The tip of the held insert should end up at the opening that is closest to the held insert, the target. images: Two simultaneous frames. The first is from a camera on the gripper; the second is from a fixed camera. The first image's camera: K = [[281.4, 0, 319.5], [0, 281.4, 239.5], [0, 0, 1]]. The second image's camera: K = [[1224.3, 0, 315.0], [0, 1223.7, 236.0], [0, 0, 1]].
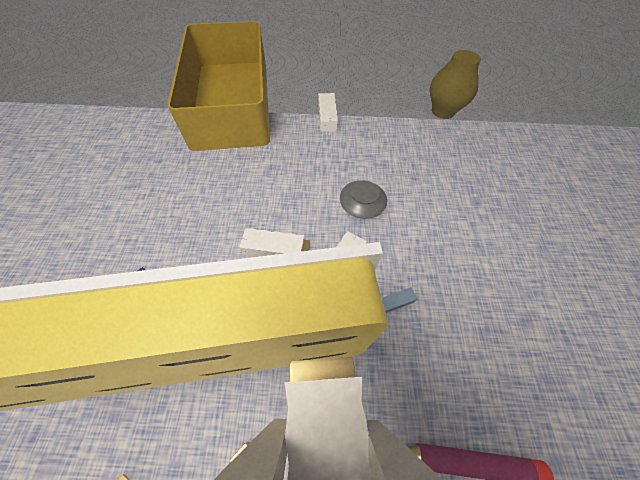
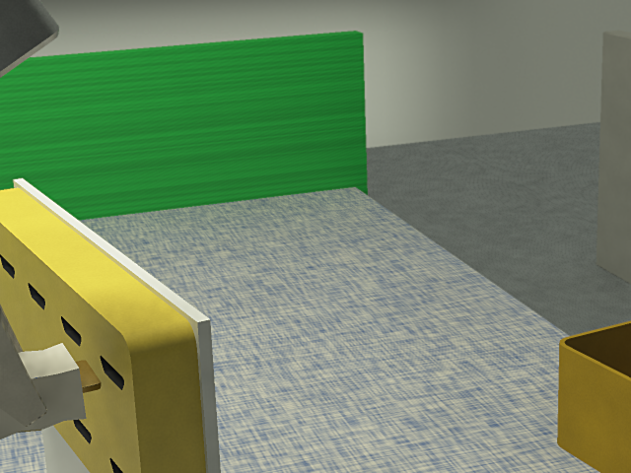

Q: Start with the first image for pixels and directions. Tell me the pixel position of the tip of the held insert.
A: [321, 359]

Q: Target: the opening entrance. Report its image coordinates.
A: [324, 341]

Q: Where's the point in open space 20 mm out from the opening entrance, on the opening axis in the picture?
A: [335, 411]

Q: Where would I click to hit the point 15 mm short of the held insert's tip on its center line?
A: [324, 413]

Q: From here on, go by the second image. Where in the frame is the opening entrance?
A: [112, 373]

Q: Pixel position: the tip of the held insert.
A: [93, 375]

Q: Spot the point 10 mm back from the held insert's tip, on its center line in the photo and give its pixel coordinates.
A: [61, 382]

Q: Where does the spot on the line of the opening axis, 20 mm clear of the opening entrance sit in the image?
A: [48, 388]

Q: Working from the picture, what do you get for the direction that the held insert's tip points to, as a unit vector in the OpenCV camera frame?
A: [0.91, -0.18, 0.36]

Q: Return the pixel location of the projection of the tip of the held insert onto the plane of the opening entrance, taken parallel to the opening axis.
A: [110, 371]

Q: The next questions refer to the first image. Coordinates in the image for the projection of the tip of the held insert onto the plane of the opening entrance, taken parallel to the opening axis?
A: [319, 342]

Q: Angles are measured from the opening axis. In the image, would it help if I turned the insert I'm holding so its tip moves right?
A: No

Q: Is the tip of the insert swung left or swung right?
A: It's swung right.

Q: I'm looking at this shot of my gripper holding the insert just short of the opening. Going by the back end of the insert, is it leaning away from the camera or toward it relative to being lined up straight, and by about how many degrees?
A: Away from the camera, 2°

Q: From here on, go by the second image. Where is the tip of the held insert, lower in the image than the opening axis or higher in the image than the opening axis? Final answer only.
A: higher

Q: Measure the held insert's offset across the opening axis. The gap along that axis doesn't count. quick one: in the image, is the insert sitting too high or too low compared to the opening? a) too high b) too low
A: a
